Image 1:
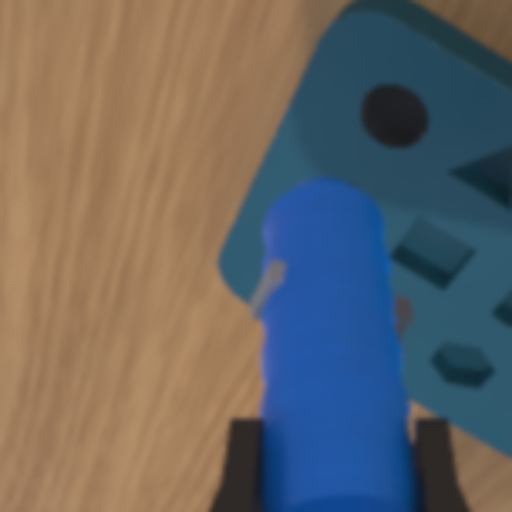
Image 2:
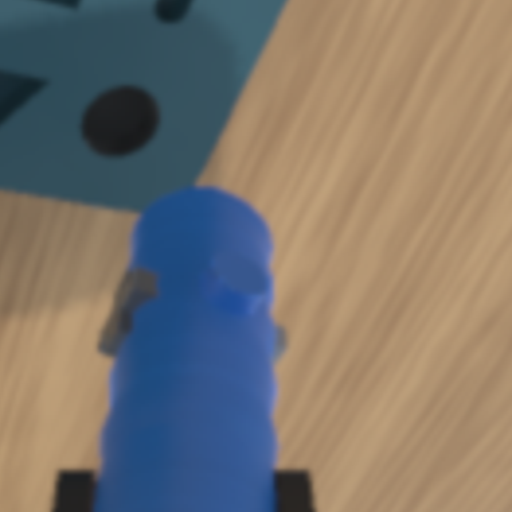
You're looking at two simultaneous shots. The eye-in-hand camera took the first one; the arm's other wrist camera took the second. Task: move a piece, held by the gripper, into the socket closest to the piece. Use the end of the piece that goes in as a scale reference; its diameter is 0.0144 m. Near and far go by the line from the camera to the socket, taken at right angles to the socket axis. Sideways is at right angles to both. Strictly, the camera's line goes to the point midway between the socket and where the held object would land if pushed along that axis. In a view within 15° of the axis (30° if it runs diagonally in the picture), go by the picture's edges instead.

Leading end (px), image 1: (322, 208)
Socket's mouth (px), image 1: (393, 117)
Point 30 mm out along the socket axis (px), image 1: (346, 198)
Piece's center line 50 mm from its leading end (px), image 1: (336, 432)
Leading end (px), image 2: (203, 222)
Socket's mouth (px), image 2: (121, 122)
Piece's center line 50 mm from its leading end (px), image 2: (187, 469)
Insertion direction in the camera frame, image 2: [-0.33, -0.65, 0.69]
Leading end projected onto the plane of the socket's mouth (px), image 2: (137, 118)
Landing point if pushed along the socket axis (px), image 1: (379, 115)
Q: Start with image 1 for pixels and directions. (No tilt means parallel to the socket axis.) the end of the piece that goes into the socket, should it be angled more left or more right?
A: right
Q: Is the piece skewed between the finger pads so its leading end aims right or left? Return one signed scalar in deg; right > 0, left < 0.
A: -3
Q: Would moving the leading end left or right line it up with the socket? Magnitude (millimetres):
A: Right, 2.7 mm
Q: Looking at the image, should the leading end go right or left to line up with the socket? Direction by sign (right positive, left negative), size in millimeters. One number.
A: 2.7
